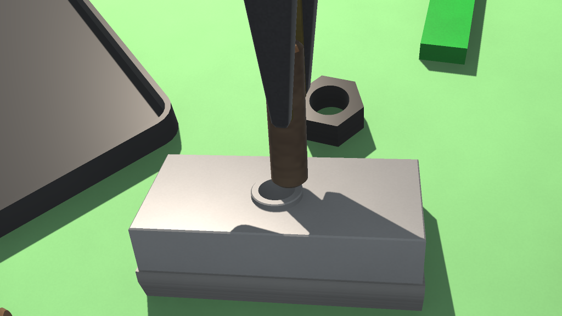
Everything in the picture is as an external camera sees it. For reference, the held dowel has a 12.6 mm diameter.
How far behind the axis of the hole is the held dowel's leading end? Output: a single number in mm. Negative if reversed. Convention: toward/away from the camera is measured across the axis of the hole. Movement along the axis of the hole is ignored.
0
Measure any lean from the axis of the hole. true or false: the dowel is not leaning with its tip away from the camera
true
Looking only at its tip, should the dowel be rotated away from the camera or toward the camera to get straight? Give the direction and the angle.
Away from the camera, 3°
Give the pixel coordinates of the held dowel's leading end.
(289, 180)
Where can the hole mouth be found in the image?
(276, 189)
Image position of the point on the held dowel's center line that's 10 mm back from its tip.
(288, 155)
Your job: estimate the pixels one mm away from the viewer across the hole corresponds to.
1.7
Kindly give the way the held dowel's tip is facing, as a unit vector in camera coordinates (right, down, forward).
[0.05, 0.87, 0.49]
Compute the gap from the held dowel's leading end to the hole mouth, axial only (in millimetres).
3
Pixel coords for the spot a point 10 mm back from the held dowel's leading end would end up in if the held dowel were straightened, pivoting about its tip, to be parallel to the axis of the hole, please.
(288, 156)
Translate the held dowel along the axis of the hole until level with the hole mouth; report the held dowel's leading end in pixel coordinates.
(290, 187)
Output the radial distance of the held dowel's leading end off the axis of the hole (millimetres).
5
